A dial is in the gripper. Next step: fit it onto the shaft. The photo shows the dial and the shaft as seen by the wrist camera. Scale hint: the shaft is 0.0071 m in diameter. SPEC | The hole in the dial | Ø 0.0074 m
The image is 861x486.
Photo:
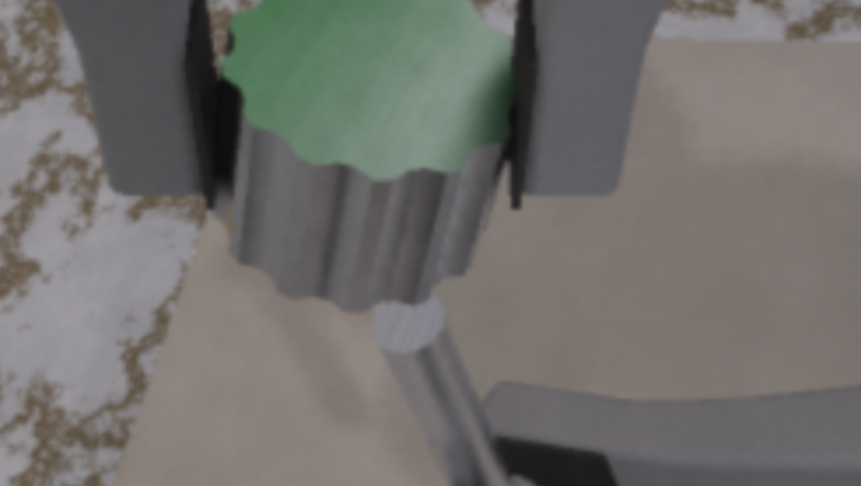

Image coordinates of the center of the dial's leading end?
(348, 202)
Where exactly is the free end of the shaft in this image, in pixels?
(408, 321)
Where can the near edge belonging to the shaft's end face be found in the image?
(420, 348)
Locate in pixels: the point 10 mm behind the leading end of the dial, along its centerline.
(364, 120)
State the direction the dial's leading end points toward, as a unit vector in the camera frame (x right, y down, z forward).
[-0.13, 0.62, 0.77]
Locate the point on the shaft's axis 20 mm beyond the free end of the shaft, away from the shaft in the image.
(350, 189)
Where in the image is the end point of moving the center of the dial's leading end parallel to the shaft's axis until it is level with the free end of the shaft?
(407, 334)
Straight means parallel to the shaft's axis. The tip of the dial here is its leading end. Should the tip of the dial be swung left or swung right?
It should be swung right.
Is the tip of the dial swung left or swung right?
It's swung left.
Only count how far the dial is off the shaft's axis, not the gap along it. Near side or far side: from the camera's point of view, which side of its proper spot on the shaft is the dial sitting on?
Near side
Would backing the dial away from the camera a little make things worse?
No
